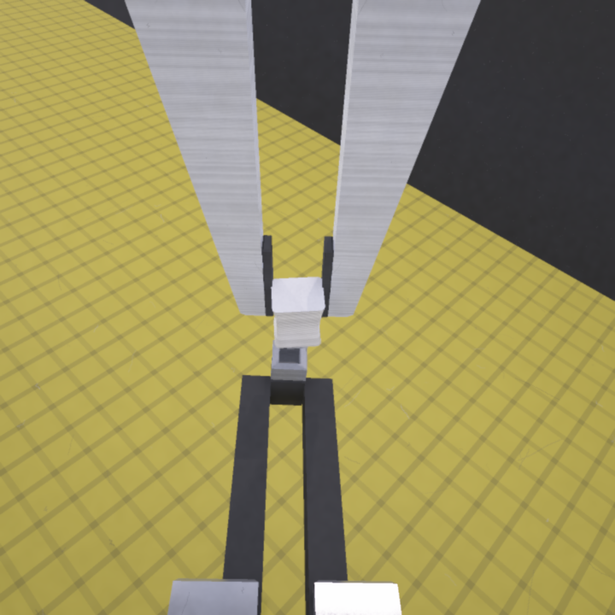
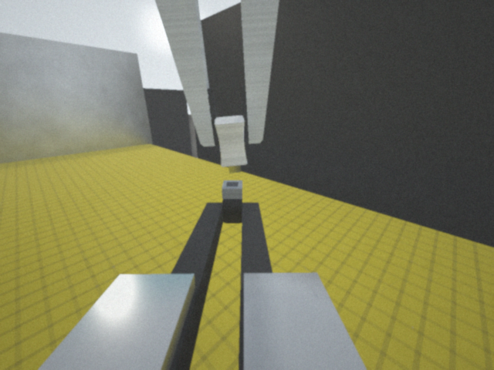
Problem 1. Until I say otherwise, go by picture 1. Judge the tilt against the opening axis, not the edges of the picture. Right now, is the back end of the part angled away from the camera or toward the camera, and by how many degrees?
Toward the camera, 12.1 degrees
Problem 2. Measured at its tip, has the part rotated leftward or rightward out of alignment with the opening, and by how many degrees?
Rightward, 2.6°
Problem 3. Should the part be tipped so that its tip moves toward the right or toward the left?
Its tip should move toward the left.
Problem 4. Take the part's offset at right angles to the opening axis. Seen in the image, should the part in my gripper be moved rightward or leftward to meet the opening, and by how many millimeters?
Leftward, 1.7 mm
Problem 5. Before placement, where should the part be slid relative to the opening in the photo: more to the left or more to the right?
It should be slid more to the left.
